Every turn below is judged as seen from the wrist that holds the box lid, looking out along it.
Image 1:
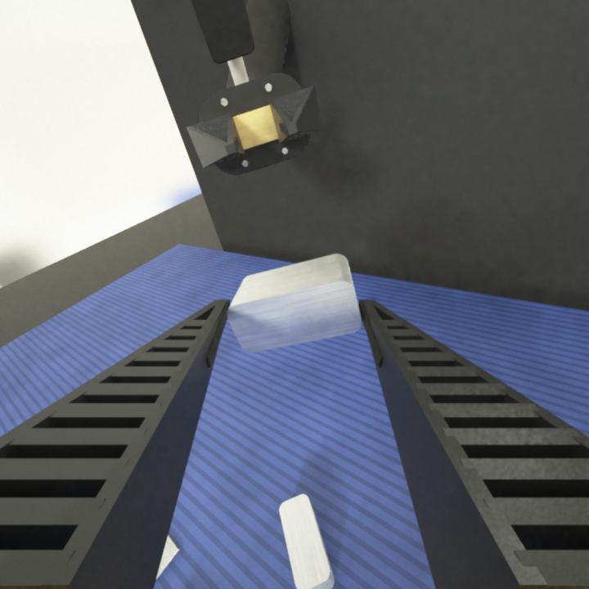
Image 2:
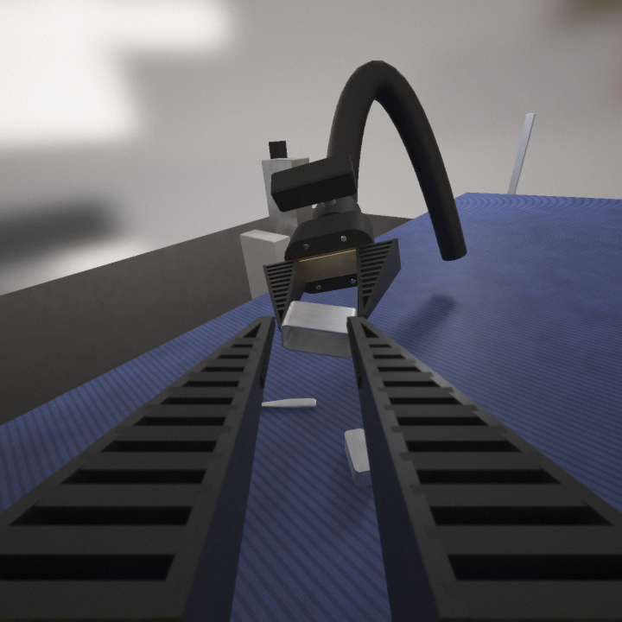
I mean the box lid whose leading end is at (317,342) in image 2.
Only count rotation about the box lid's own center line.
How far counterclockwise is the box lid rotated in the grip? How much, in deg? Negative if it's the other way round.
+17

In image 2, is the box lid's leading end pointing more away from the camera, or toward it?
Toward
